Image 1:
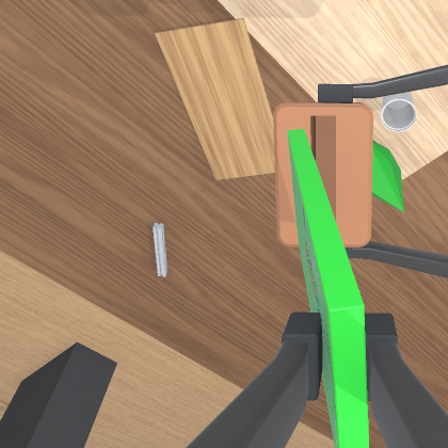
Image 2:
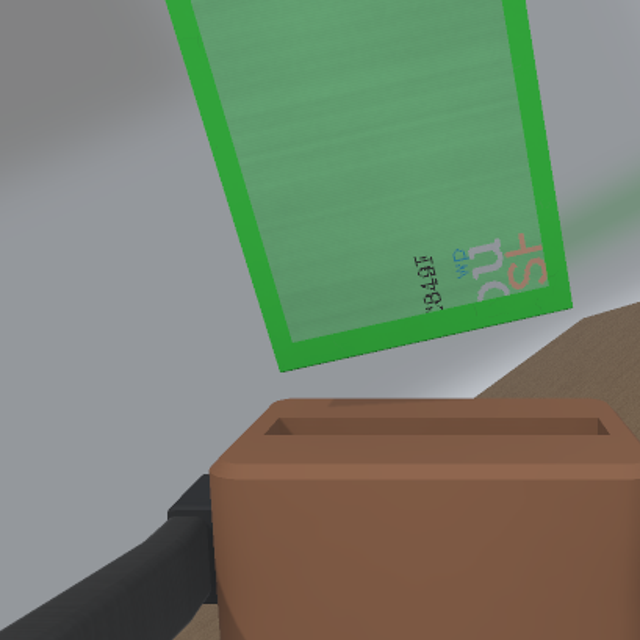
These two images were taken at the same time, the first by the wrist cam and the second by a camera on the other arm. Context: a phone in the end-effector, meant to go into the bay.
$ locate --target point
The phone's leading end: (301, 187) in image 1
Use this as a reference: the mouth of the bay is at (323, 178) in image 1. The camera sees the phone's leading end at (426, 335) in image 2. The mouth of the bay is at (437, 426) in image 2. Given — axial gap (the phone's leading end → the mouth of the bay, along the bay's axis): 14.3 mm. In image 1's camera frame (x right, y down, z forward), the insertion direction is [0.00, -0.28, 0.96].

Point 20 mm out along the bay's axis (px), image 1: (320, 185)
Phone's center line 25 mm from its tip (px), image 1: (306, 209)
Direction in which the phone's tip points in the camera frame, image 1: [-0.17, -0.47, 0.87]
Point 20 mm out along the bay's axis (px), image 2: (437, 309)
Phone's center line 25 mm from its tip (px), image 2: (394, 195)
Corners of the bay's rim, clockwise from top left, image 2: (279, 417), (598, 417), (610, 435), (263, 435)
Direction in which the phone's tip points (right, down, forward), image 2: [0.20, 0.91, 0.36]
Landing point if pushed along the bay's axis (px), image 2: (426, 412)
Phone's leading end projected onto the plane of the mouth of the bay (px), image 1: (304, 183)
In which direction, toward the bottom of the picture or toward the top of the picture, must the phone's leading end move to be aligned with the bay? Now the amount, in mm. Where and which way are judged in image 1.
2.2 mm up
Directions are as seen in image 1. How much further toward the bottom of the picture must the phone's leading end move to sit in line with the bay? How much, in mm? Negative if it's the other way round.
-2.2
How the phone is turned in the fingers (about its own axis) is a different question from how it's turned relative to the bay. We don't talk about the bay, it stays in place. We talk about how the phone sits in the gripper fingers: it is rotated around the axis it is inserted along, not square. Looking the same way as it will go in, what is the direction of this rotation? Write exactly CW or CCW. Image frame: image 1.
CCW
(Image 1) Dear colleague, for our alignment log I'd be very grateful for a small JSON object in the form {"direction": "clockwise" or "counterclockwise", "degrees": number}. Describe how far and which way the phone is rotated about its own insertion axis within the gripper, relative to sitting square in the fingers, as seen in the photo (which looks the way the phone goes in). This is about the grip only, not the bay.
{"direction": "counterclockwise", "degrees": 3}
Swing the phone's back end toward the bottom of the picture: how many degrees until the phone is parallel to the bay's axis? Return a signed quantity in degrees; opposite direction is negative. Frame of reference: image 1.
-12
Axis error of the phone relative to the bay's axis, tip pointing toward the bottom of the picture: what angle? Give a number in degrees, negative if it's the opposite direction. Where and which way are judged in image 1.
-12
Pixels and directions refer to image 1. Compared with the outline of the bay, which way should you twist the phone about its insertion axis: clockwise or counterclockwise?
Twist it clockwise.
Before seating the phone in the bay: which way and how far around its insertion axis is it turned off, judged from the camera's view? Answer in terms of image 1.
counterclockwise 4°
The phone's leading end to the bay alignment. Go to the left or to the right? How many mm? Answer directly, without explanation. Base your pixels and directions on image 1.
9.2 mm right
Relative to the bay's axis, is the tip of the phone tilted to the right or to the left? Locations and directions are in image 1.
Left
